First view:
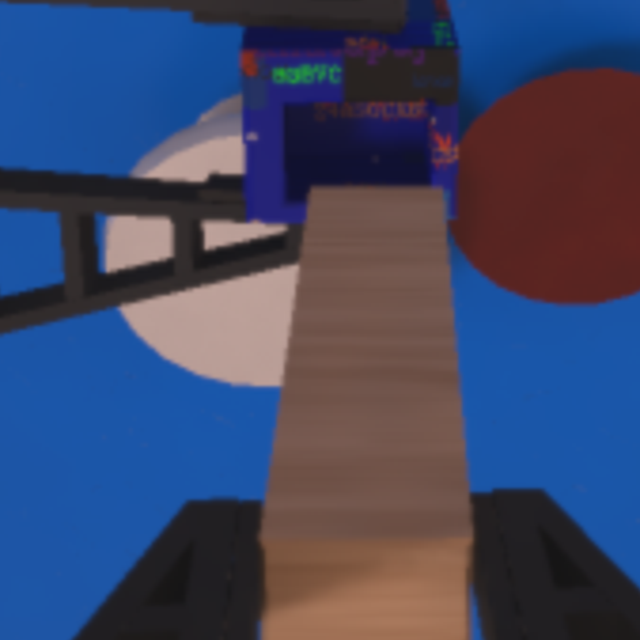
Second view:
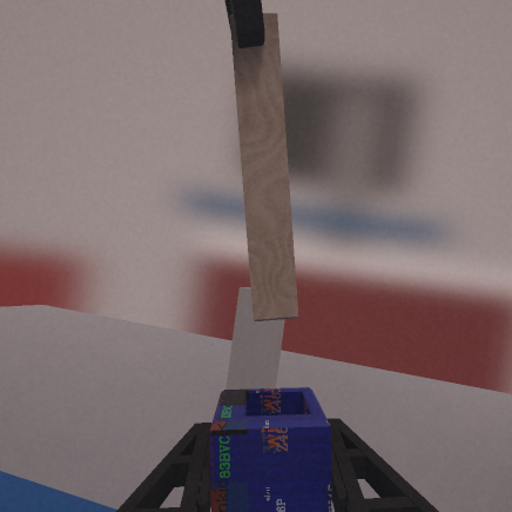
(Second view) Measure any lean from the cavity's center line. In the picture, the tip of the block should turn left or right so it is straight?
left
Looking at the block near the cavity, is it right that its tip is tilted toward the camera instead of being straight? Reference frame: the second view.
No
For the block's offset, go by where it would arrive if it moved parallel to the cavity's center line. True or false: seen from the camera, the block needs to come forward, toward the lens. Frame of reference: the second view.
True
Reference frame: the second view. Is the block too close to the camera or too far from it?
Too far
